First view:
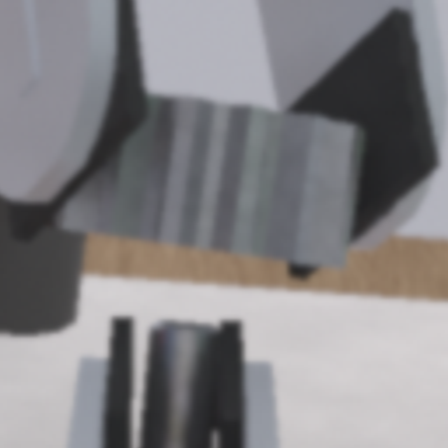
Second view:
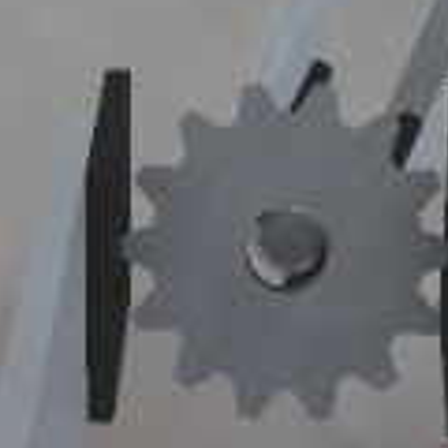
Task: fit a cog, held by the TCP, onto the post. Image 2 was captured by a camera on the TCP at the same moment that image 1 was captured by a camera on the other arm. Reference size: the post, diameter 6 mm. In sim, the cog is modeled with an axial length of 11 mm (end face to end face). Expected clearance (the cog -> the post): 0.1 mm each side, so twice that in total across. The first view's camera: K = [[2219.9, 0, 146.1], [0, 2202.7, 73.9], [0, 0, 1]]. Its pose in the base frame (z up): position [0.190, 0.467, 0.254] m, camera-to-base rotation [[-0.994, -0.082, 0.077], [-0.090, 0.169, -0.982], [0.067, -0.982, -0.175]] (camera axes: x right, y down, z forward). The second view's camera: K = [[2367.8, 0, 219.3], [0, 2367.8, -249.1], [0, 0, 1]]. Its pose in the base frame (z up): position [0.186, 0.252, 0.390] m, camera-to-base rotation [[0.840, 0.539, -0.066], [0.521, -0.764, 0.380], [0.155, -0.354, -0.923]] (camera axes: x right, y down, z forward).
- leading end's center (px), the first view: (194, 247)
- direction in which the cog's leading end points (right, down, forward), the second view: [0.03, 0.18, 0.98]
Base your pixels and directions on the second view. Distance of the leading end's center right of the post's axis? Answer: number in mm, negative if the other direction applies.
-0.1
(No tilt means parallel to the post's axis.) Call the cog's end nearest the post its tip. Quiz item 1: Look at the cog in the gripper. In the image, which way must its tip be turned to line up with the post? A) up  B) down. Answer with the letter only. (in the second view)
A
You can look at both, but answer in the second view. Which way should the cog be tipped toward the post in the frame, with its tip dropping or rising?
rising
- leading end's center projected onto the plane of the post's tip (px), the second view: (286, 237)
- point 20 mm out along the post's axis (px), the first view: (208, 76)
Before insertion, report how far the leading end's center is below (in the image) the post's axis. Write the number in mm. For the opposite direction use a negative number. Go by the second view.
0.0
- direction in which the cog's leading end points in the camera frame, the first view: [-0.14, 0.99, -0.07]
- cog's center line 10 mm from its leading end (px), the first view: (212, 125)
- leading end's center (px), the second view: (287, 245)
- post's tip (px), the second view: (287, 238)
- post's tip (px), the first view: (186, 321)
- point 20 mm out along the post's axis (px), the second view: (291, 267)
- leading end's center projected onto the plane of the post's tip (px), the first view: (187, 322)
